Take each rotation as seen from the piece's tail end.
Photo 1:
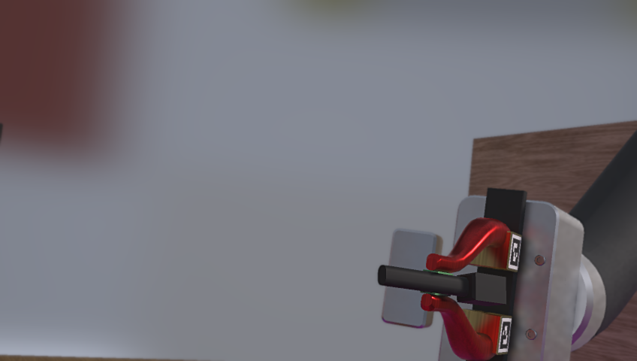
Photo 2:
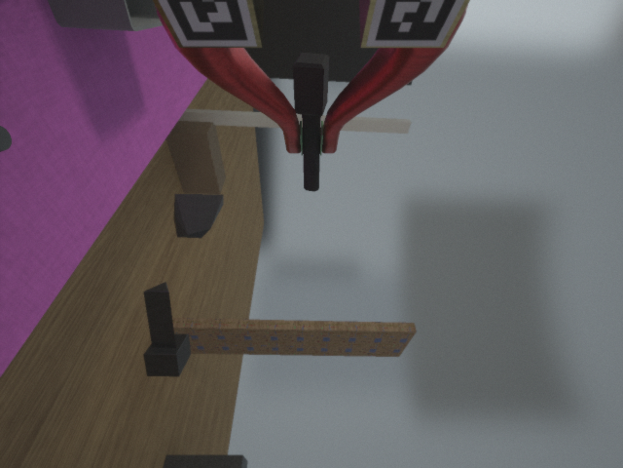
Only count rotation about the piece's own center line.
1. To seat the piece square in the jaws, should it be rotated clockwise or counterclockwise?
Counterclockwise
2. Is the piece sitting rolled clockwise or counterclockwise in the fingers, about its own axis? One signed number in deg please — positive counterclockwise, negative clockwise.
-11.6
